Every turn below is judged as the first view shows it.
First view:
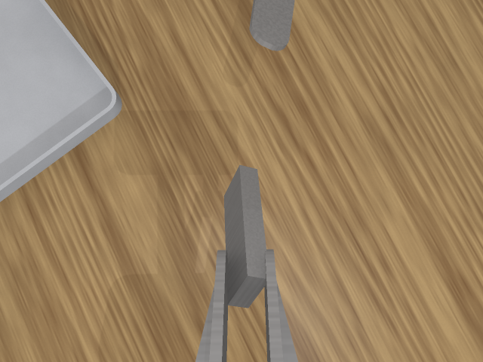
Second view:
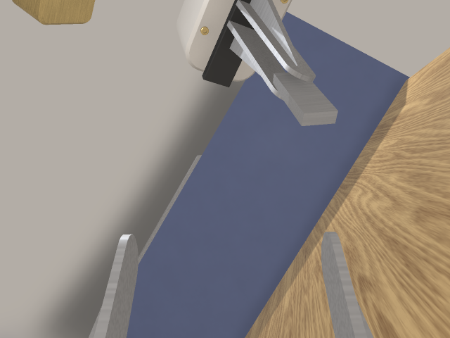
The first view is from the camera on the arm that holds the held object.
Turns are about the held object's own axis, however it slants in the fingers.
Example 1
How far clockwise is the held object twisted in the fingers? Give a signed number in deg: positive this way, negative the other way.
22
